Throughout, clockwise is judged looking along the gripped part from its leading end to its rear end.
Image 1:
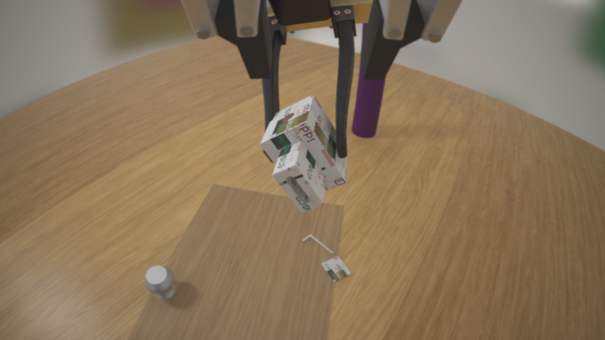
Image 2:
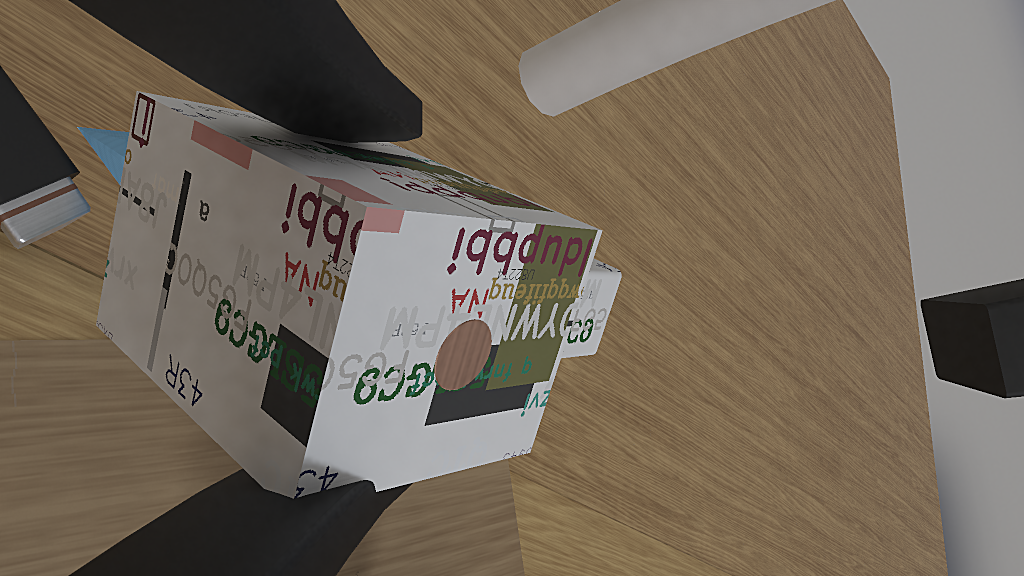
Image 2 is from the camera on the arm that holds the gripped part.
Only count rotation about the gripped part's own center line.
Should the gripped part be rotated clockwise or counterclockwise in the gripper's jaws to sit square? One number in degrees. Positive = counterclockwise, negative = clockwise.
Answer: -21
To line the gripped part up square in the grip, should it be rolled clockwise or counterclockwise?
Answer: clockwise
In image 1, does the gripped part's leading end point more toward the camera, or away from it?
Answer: toward
